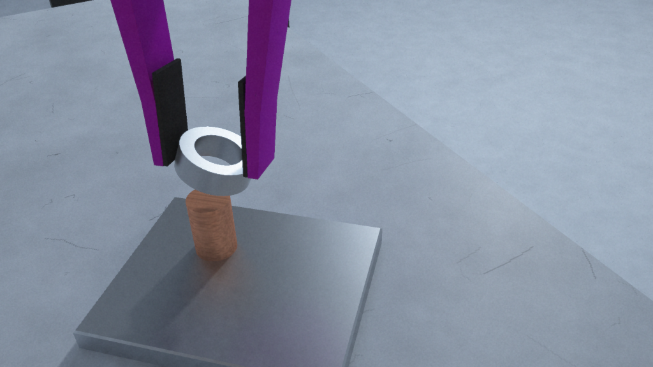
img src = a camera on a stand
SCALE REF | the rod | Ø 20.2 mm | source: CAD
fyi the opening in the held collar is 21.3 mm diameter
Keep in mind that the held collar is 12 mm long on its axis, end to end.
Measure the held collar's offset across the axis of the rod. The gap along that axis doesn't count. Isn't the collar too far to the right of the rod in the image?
Yes
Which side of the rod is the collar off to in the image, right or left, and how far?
Right, 4 mm
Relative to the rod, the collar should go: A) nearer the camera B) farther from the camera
B
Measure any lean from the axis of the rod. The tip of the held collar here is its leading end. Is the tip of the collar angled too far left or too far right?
Too far left
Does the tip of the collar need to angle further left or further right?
Further right
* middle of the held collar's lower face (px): [212, 171]
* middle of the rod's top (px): [207, 198]
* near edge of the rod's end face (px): [210, 211]
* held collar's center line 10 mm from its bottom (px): [218, 153]
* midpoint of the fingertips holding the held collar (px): [215, 161]
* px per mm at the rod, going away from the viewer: 1.3
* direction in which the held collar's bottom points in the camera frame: [-0.34, 0.76, 0.56]
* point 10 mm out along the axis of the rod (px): [204, 180]
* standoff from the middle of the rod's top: 17 mm
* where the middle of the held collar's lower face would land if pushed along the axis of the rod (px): [217, 201]
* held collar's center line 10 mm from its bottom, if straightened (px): [209, 152]
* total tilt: 21°
